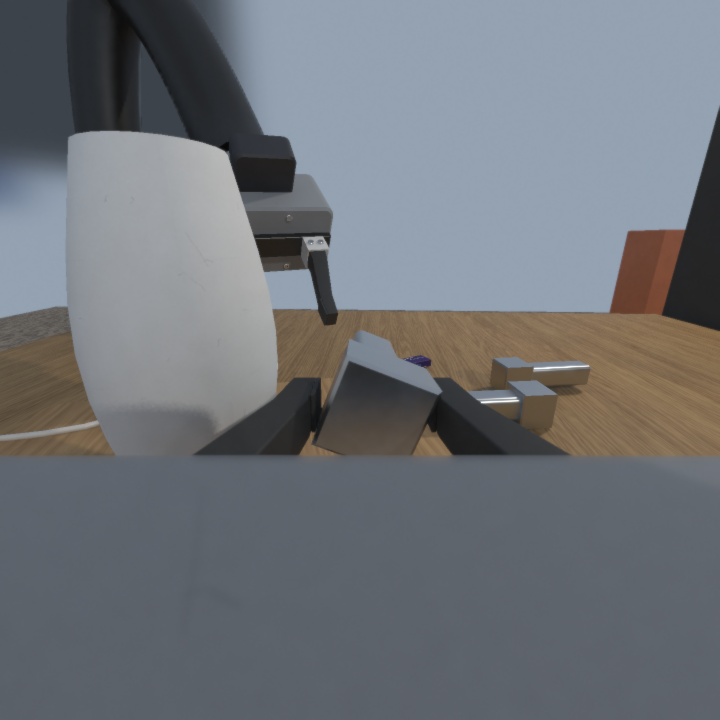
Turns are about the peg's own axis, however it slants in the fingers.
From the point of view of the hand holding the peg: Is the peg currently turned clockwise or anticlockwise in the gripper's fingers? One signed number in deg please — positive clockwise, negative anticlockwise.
22

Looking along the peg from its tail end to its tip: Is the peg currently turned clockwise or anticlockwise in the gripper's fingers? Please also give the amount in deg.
22 degrees clockwise
